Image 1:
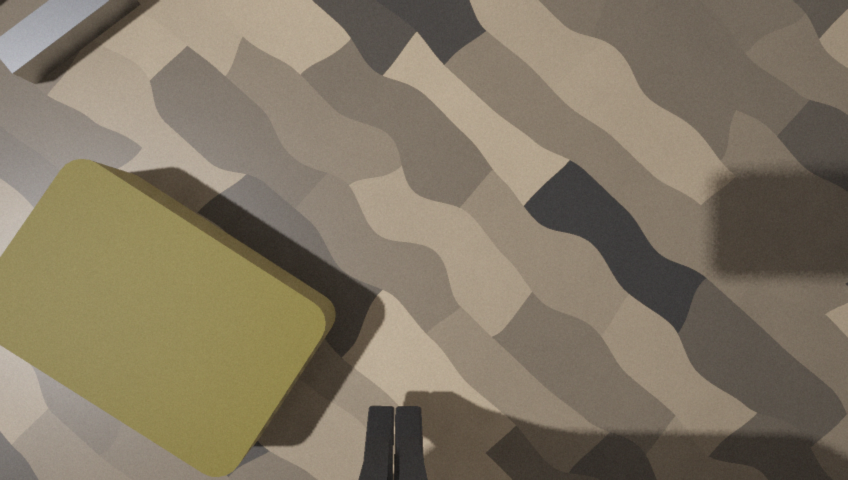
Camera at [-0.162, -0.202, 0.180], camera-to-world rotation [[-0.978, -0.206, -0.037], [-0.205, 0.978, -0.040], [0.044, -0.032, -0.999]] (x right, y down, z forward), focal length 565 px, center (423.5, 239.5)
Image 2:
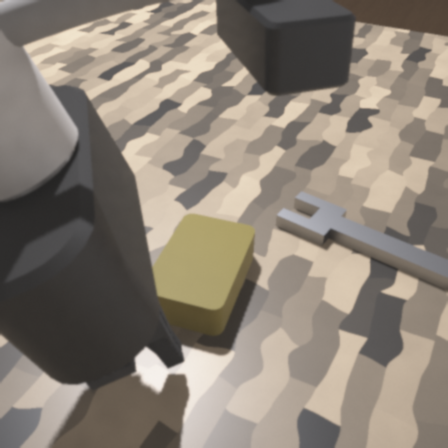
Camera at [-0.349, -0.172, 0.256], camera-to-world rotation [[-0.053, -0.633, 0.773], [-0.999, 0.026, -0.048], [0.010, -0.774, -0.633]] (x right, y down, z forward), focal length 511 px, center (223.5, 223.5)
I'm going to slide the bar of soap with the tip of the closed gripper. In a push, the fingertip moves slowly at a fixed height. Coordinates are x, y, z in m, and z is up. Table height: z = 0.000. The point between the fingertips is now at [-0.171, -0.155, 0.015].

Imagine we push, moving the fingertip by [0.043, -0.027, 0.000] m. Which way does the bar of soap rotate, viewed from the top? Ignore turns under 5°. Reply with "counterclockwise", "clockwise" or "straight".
counterclockwise
